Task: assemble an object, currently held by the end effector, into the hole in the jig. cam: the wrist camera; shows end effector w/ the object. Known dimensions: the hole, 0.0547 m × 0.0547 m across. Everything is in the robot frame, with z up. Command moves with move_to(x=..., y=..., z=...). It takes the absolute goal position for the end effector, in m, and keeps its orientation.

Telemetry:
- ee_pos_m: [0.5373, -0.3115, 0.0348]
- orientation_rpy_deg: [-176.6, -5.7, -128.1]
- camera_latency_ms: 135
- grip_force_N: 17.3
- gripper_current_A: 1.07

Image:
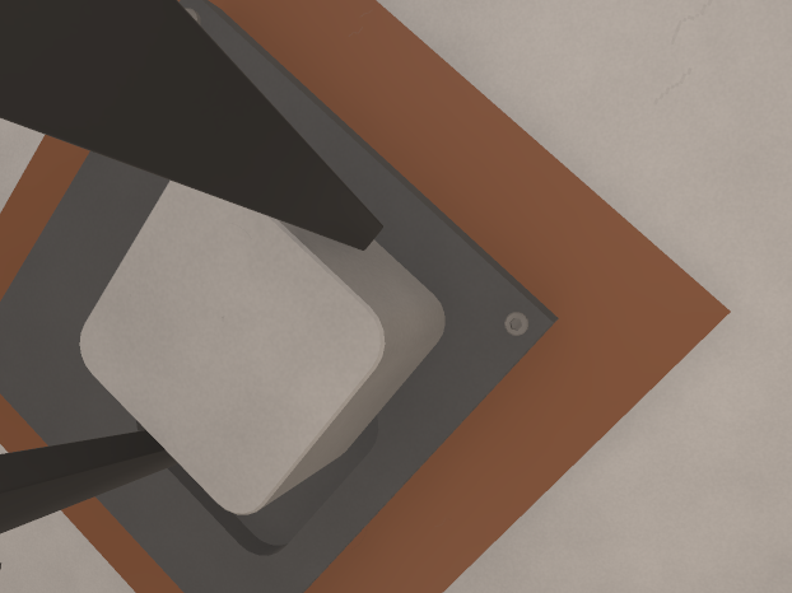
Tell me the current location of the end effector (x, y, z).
[0.5373, -0.3115, 0.0348]
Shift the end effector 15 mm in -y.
move_to(x=0.5373, y=-0.3265, z=0.0348)
